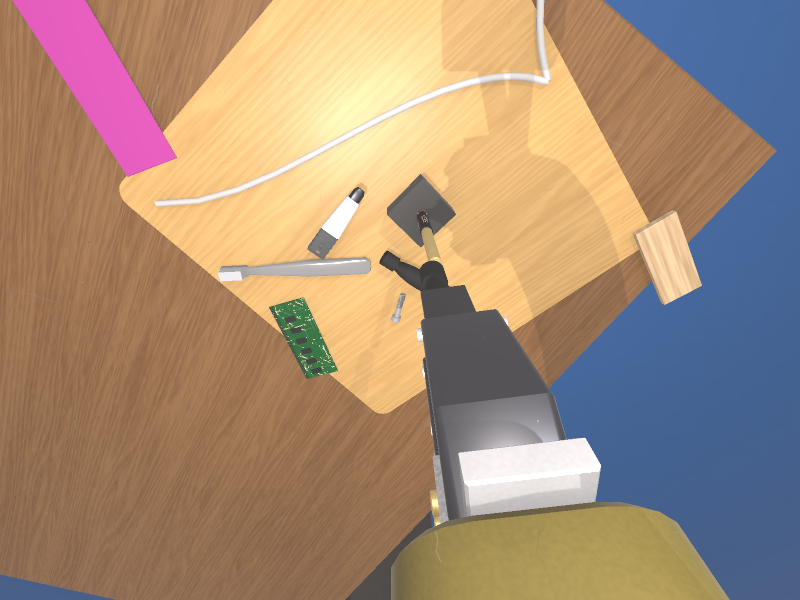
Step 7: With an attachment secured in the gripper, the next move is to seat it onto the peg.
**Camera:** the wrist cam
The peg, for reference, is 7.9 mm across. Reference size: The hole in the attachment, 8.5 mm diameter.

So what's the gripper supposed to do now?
Swing the attachment's rear end 5° closer to the camera, pivoting on its leading end. Move the attachment 3 mm right. Then guide it straight on.

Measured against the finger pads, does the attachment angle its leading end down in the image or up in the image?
Up

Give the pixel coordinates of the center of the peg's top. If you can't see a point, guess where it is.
(435, 263)

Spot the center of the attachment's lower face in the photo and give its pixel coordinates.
(431, 271)

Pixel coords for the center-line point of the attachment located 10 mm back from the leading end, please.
(433, 280)

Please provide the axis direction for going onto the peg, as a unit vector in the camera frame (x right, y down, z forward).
[-0.03, -0.48, 0.88]

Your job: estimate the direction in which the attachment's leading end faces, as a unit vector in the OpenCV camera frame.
[-0.06, -0.54, 0.84]

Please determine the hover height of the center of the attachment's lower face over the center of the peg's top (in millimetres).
10

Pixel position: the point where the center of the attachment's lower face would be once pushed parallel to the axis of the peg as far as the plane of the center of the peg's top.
(429, 264)

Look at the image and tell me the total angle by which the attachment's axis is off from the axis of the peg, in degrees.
5
